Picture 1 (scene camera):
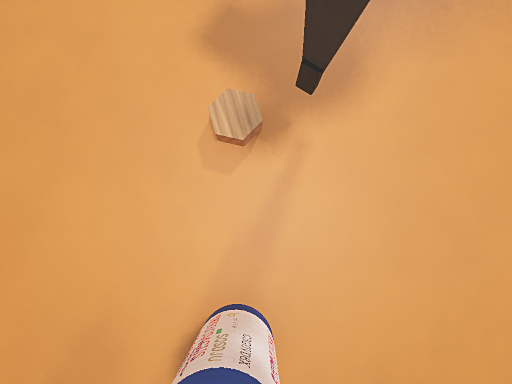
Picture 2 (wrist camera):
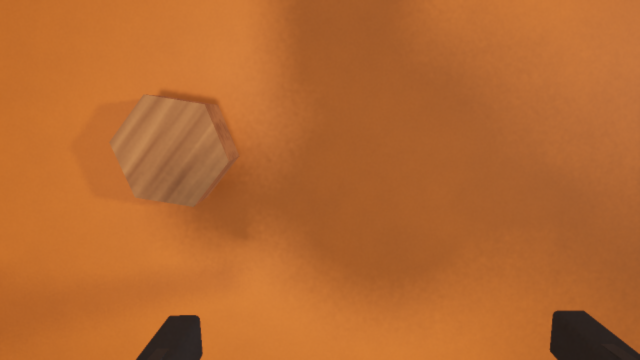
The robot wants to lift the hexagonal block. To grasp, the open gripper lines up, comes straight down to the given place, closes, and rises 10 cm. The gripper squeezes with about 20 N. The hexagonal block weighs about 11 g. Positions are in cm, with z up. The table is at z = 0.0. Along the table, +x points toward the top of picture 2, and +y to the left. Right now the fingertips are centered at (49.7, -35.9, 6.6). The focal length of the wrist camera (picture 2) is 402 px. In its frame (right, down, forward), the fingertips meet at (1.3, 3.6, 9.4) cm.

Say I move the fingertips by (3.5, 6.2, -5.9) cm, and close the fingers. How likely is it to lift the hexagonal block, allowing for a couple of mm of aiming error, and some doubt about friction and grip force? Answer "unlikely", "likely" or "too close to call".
likely

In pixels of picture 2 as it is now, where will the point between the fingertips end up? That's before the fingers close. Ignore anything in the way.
(187, 154)

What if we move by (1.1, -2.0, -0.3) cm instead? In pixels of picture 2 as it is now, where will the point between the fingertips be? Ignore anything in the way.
(457, 284)

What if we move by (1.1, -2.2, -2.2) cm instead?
(443, 257)
